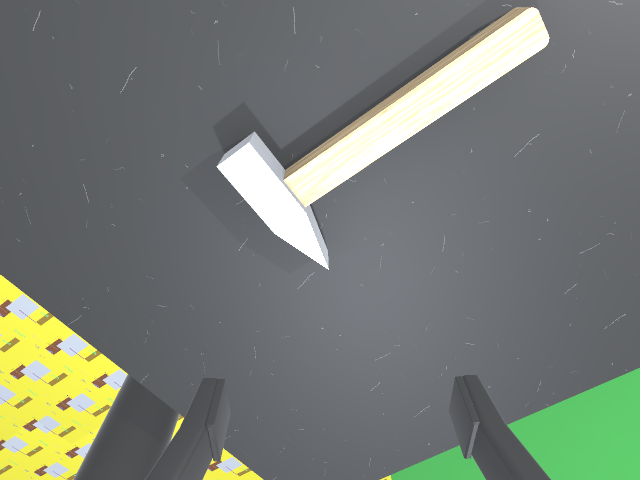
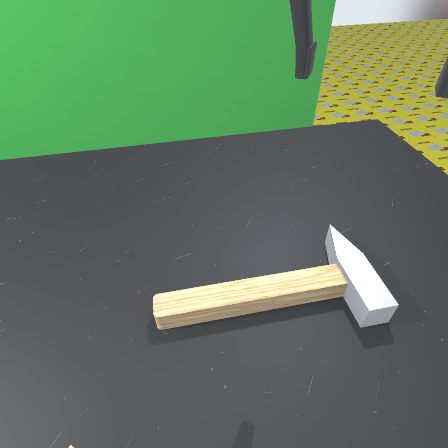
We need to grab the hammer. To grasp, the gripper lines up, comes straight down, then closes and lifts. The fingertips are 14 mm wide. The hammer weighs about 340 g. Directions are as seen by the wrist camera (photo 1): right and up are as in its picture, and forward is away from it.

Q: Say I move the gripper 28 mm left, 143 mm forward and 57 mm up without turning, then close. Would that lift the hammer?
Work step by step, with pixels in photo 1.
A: Open fingertips: (231, 218) and (334, 217)
Their height above the table: 12 mm
Way in: clear.
The fingers overlap it by 11 mm from their tips.
Width at the pads: 30 mm
Once gripped, the pads press on it about 10° from head-on.
Weight: about 340 g
Center of mass: (288, 189), 18 mm horizontally from the middle of where it's gripped
The pads can hold that.
Answer: Yes

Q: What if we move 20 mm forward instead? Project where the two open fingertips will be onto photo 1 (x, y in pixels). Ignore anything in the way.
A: (241, 374) and (433, 371)

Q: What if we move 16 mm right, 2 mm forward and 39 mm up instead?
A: (284, 256) and (505, 254)

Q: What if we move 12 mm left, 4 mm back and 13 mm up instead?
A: (181, 352) and (412, 349)

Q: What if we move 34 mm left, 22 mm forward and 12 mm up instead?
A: (141, 337) and (329, 334)
